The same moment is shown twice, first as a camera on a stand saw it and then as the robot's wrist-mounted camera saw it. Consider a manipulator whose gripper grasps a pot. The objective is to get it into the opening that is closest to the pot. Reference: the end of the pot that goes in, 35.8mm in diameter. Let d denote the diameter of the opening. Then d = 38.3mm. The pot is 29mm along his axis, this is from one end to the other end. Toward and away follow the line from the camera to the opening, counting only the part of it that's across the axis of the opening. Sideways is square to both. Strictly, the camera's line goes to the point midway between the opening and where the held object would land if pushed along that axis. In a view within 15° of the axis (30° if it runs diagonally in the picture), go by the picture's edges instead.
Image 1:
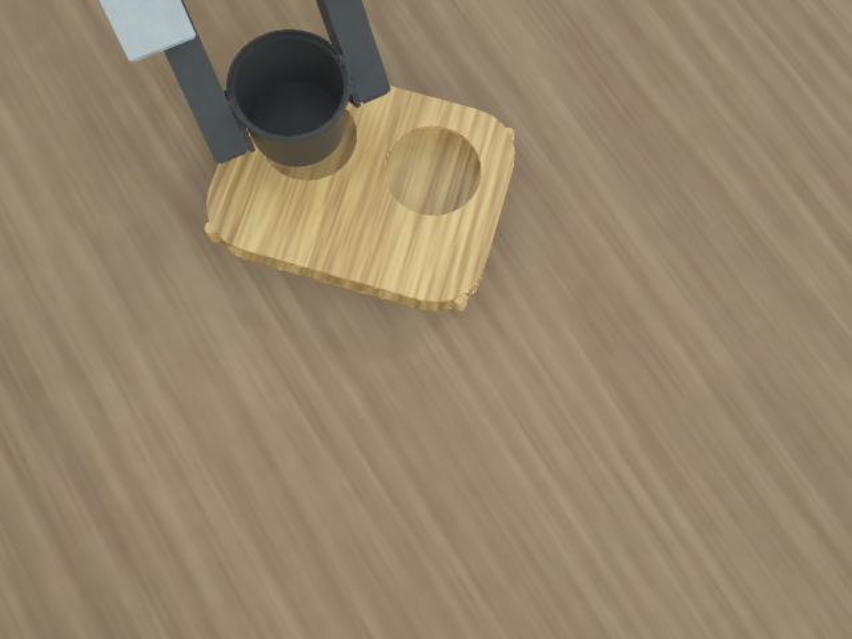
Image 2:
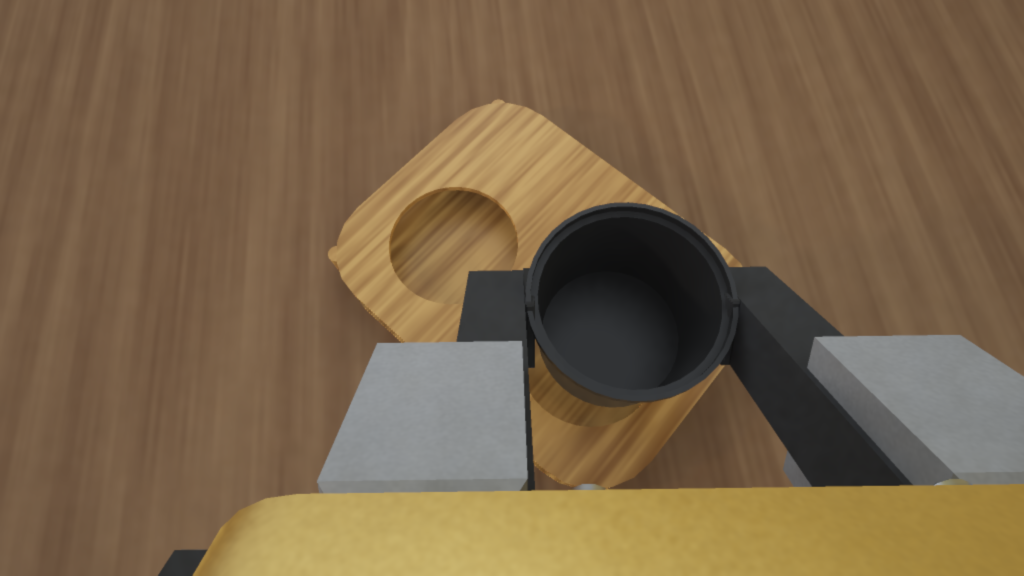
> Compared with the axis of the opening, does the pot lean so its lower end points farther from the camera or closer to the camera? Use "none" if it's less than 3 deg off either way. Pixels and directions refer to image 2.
none
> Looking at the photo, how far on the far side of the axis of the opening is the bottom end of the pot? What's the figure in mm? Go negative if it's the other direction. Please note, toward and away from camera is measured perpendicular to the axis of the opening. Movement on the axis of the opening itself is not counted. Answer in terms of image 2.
3.0
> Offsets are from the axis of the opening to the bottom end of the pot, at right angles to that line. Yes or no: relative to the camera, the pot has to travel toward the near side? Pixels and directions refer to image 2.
Yes
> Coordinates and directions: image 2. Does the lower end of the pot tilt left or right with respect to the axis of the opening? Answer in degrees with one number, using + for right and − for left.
1
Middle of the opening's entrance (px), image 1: (308, 135)
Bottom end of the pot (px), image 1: (297, 123)
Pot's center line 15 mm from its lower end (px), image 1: (293, 103)
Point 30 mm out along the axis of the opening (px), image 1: (299, 97)
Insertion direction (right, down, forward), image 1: [-0.03, 0.27, 0.96]
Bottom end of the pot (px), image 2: (609, 335)
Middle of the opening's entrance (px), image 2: (587, 355)
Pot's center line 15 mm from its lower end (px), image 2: (619, 316)
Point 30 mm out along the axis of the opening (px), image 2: (605, 324)
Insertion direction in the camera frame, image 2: [0.00, 0.35, 0.94]
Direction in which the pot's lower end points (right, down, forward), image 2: [0.01, 0.36, 0.93]
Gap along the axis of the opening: 15.6 mm
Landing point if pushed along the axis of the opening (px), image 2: (599, 350)
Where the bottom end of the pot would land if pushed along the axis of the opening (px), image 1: (302, 142)
